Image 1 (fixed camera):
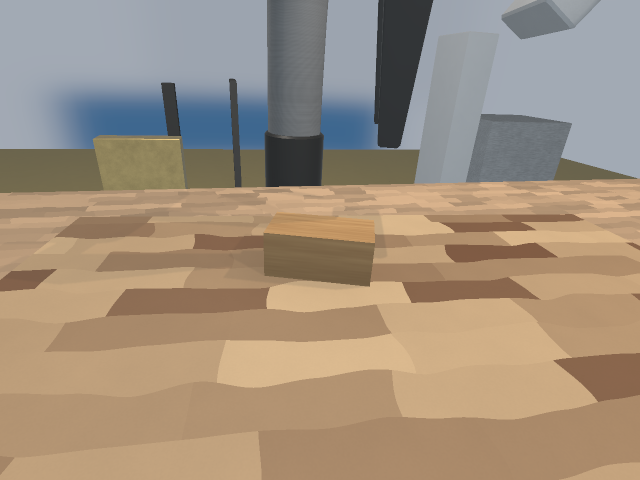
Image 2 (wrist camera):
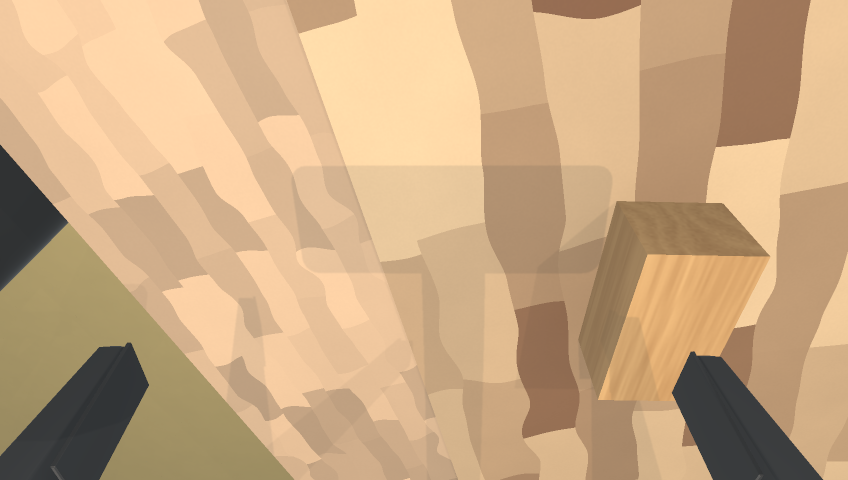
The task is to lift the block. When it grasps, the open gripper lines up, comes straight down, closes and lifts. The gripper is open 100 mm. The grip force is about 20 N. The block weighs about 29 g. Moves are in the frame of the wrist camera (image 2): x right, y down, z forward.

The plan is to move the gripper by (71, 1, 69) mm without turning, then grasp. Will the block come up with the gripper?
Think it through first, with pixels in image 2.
Open fingertips: (484, 316) and (797, 322)
Their height above the table: 12 mm
Way in: clear.
The fingers overlap it by 14 mm from their tips.
Width at the pads: 31 mm
Once gripped, the pads press on it head-on.
Weight: about 29 g
Center of mass: (658, 305), 7 mm horizontally from the middle of where it's gripped
The pads can hold that.
Answer: Yes.
